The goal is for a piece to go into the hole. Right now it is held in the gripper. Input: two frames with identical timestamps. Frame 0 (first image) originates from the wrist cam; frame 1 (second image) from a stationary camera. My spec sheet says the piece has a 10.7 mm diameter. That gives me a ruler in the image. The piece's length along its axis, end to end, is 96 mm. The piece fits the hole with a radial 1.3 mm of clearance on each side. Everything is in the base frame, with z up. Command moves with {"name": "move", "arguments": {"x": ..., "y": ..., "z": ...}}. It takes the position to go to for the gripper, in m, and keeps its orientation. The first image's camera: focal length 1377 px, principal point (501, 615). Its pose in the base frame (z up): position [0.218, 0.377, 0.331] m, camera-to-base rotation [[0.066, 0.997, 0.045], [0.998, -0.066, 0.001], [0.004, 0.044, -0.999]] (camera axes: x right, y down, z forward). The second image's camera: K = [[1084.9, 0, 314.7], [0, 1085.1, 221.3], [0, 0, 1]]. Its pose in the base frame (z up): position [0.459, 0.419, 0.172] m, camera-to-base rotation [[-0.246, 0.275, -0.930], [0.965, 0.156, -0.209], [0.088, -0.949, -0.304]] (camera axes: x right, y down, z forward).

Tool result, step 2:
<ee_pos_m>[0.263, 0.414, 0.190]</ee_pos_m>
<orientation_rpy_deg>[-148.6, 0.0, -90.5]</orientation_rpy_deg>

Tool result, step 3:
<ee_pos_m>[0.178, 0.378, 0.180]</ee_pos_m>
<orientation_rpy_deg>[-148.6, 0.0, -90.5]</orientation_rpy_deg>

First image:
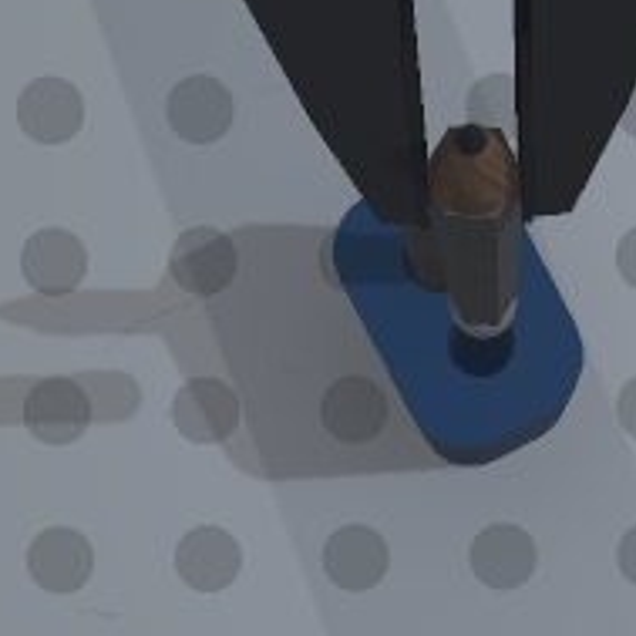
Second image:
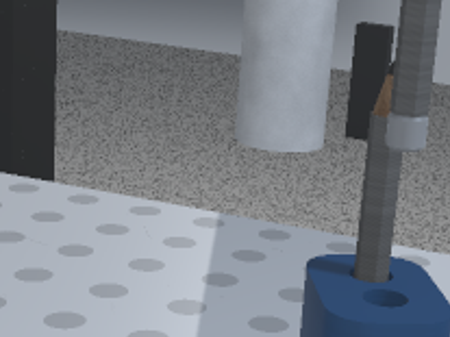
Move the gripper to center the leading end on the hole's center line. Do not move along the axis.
{"name": "move", "arguments": {"x": 0.177, "y": 0.377, "z": 0.180}}
